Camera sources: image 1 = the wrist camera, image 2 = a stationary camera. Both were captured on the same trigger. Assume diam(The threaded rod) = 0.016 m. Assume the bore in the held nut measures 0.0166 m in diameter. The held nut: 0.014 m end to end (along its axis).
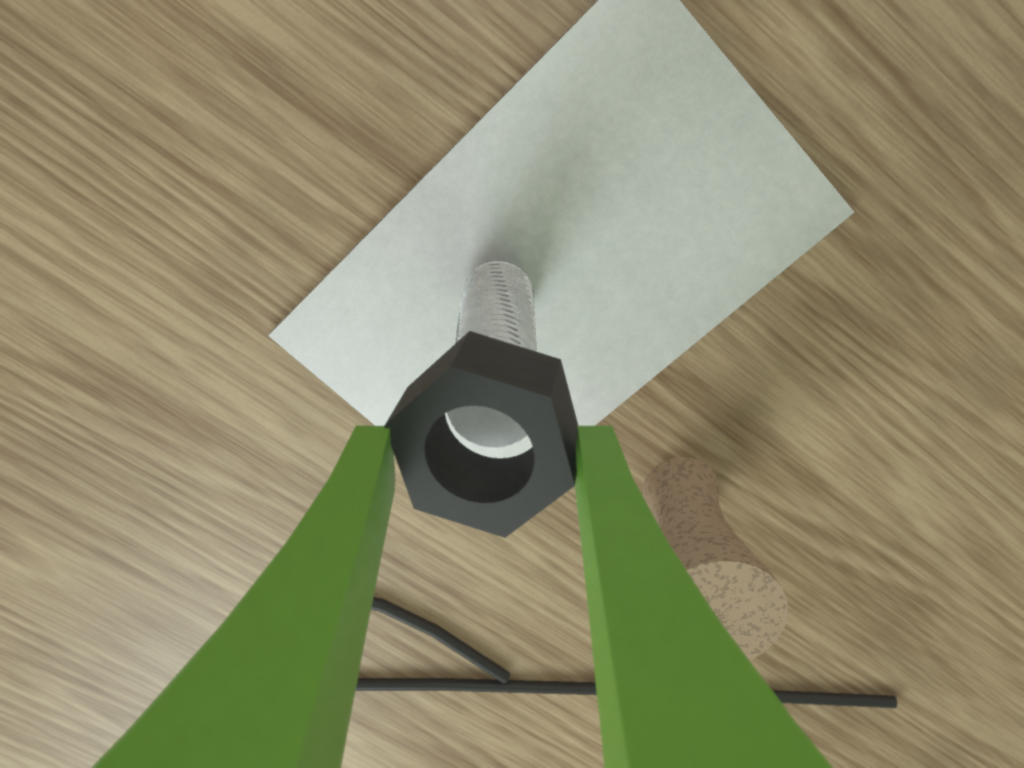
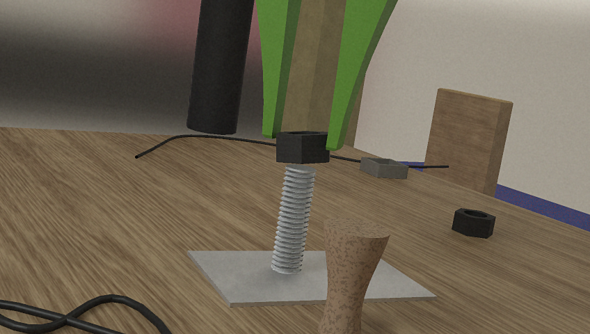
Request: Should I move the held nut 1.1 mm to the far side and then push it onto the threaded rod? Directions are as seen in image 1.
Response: No. Tilt the held nut's back end 9 degrees right, pivoting on its leading end. Then make that move, and guide it straight on.
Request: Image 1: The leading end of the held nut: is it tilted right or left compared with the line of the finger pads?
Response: right
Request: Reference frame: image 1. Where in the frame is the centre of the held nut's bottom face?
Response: x=495, y=413
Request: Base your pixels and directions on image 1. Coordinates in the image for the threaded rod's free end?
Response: x=493, y=409
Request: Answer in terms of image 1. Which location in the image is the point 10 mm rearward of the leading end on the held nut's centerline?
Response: x=483, y=443
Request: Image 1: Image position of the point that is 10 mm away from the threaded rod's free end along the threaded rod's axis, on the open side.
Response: x=492, y=439
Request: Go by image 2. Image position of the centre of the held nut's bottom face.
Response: x=303, y=160
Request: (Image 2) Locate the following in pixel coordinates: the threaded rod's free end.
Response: x=301, y=167
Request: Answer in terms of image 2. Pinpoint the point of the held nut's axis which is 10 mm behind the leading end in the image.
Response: x=303, y=140
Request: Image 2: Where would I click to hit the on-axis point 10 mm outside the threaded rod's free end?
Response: x=304, y=147
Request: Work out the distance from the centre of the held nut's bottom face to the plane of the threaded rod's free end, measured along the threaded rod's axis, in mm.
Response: 3.5 mm
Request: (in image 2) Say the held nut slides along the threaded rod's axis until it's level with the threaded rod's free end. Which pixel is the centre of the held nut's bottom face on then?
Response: x=302, y=167
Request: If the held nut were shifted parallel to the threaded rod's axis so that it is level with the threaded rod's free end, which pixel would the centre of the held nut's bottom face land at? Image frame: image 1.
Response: x=495, y=403
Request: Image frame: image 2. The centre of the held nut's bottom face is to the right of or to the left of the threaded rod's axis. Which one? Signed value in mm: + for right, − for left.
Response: +0.7
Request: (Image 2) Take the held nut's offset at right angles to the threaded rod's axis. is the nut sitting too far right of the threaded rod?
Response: yes
